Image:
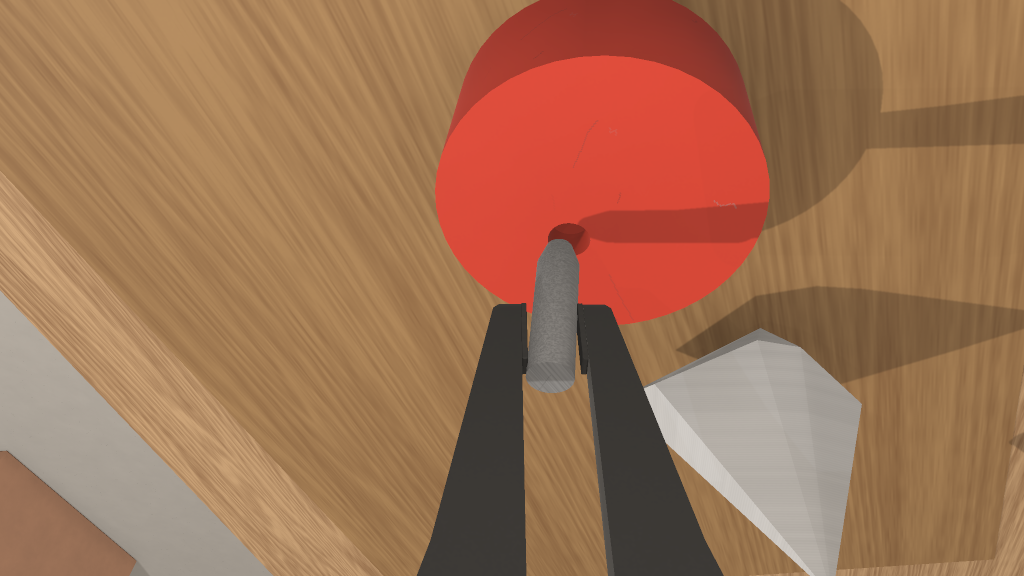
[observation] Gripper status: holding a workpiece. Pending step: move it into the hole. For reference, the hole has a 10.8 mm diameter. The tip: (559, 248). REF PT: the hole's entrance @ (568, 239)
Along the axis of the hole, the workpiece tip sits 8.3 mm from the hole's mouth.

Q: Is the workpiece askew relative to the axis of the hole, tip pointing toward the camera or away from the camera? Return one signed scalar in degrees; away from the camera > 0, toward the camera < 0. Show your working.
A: If it were straight, the workpiece would be seen about 40° from end-on
It's seen about 41° from end-on
Its rear end leans 41 - 40 = 1° away from the camera, so its tip points toward the camera
So: -1

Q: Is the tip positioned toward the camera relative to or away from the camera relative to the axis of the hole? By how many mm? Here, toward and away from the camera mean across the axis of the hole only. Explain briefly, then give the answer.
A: Tip at (559, 248), hole at (568, 239)
Gap along the axis ≈ 8.3 mm
Pushed straight in, it lands at (560, 227)
Its miss has a component of 11.6 px toward the camera
Scale that way ≈ 3.1 px/mm
Offset = 11.6 / 3.1 = 3.7 mm
So: Toward, 3.7 mm

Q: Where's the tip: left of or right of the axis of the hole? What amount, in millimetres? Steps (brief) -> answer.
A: Tip at (559, 248), hole at (568, 239)
Gap along the axis ≈ 8.3 mm
Pushed straight in, it lands at (560, 227)
Its miss has a component of 8.8 px left
Scale that way ≈ 3.98 px/mm
Offset = 8.8 / 3.98 = 2.2 mm
So: Left, 2.2 mm
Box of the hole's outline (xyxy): [548, 223, 590, 256]
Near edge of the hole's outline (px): (570, 223)
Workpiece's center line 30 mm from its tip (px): (552, 342)
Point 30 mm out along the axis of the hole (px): (563, 324)
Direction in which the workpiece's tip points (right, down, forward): [0.09, -0.70, 0.71]
